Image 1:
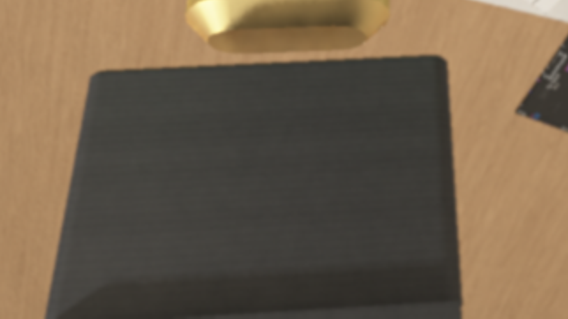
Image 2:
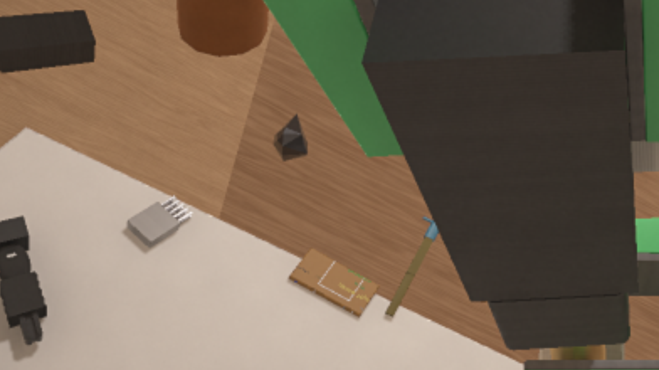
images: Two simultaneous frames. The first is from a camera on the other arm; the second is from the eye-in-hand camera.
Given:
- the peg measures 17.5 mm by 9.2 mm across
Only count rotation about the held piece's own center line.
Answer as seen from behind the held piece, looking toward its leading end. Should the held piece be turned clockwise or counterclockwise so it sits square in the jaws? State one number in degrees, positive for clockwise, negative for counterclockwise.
0
